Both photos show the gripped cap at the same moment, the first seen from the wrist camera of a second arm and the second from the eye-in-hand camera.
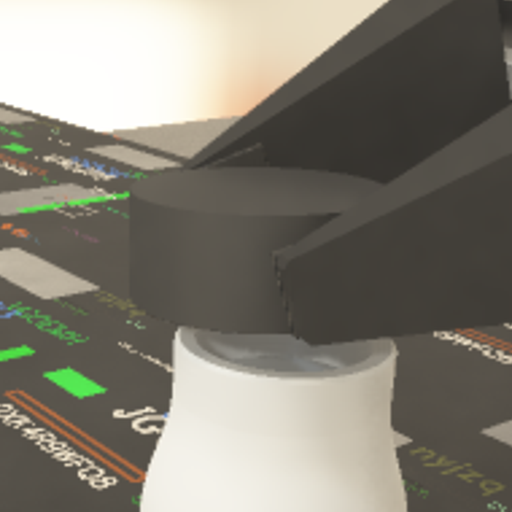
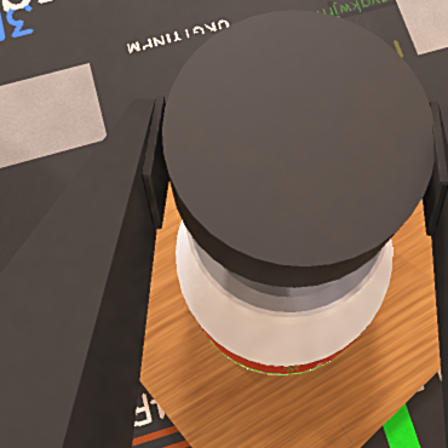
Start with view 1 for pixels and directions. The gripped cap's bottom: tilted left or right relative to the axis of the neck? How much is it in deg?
1° right
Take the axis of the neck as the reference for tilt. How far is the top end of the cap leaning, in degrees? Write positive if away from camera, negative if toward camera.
+3°
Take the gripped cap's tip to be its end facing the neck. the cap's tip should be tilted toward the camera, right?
no
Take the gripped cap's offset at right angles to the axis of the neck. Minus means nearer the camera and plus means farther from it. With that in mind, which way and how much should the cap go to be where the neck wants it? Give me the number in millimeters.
+2.9 mm
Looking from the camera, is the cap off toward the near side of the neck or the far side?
Near side
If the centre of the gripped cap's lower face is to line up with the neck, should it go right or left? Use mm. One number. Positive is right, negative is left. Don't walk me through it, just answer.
+6.7
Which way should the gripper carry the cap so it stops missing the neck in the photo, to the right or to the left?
It should carry it to the right.
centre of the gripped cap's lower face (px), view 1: x=255, y=296
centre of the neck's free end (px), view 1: x=284, y=338
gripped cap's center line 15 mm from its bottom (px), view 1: x=258, y=225
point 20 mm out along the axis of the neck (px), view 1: x=291, y=246
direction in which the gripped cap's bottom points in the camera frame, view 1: [0.00, 0.93, 0.36]
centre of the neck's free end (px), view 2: x=288, y=211
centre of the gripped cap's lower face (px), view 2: x=290, y=167
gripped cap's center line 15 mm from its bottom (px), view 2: x=297, y=143
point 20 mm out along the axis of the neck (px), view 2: x=291, y=185
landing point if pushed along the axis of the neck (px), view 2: x=289, y=181
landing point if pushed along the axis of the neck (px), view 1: x=253, y=340
